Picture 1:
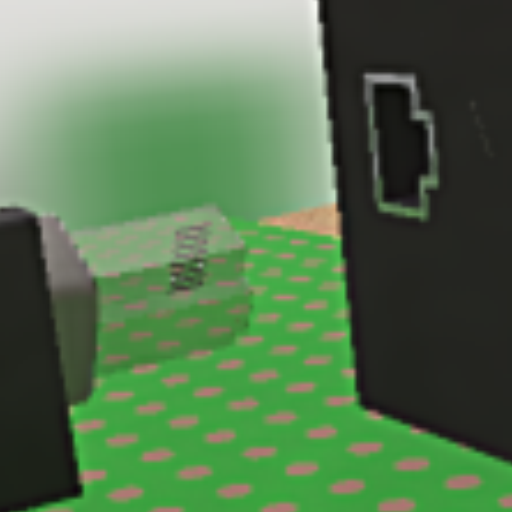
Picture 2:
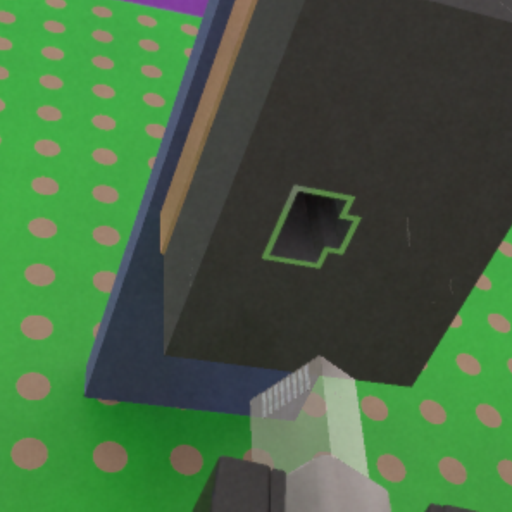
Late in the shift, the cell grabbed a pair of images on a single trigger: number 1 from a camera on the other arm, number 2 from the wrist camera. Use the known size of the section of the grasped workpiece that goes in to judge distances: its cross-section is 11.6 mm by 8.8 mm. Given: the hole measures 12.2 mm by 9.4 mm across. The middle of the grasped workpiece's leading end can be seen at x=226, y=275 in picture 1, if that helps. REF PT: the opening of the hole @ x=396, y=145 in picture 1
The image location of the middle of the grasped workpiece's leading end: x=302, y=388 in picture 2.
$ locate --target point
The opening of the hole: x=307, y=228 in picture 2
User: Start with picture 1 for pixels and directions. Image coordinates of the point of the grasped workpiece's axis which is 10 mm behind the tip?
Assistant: x=125, y=296
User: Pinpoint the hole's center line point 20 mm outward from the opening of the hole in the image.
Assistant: x=213, y=180
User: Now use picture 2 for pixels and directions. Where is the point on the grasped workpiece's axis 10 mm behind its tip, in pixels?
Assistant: x=308, y=459
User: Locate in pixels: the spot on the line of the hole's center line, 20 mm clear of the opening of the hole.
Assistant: x=328, y=342
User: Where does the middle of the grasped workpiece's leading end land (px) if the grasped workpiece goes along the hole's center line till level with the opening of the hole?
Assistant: x=285, y=273
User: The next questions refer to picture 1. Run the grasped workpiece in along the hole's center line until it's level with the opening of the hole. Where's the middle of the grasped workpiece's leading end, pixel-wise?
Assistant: x=403, y=235
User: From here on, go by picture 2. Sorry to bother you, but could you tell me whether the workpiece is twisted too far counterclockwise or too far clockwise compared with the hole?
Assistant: Clockwise
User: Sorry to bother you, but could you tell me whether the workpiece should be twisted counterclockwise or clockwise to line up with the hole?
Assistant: Counterclockwise
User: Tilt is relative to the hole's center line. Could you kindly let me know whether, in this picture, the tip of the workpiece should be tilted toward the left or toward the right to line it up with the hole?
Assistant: The tip should be tilted toward the left.
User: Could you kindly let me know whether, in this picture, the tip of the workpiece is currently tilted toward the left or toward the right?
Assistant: The tip is tilted toward the right.
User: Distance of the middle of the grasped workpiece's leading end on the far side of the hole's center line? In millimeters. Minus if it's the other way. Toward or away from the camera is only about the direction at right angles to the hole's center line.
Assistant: 8.0
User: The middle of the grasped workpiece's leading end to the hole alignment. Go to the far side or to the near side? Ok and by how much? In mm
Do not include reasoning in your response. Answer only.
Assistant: Near side, 8.0 mm
